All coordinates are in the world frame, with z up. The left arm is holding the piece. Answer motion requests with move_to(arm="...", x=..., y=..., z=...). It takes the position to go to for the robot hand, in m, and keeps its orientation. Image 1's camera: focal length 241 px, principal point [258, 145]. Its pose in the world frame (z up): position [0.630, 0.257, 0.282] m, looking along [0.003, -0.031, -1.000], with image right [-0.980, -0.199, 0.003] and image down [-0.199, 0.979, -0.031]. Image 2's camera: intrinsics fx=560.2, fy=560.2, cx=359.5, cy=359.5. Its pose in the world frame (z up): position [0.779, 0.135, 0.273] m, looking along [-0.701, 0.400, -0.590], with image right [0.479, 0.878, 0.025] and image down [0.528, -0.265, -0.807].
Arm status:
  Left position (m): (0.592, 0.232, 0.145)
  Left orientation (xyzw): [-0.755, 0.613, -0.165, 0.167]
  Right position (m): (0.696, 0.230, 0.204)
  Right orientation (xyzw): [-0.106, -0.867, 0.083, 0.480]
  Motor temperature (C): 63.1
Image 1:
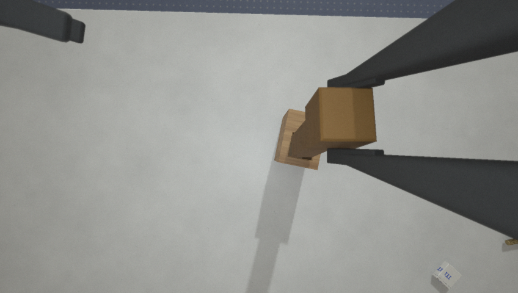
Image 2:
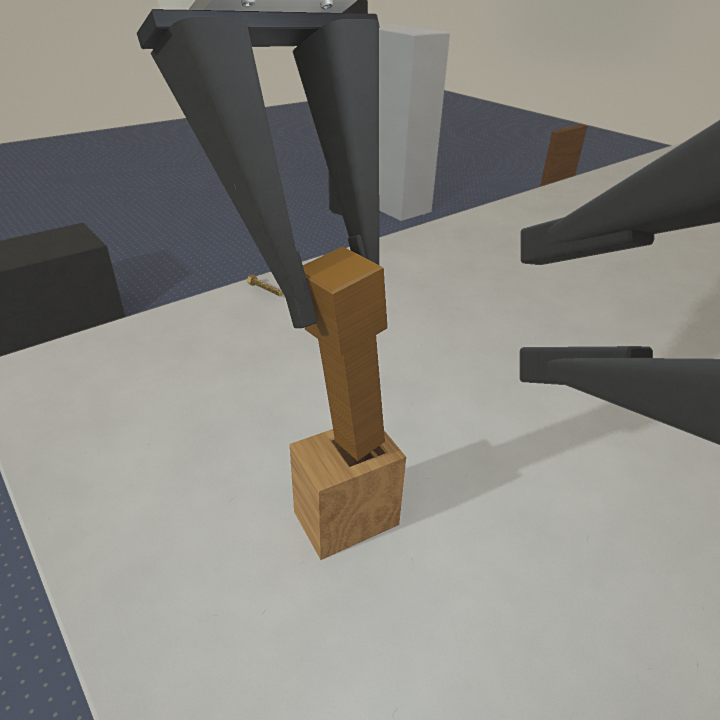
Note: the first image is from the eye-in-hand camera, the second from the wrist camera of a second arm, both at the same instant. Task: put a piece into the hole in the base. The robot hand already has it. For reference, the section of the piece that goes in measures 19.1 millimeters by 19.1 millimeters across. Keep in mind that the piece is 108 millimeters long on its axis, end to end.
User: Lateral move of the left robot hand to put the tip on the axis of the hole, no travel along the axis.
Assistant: move_to(arm="left", x=0.591, y=0.232, z=0.145)
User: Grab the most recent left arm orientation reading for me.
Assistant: [-0.755, 0.613, -0.165, 0.167]
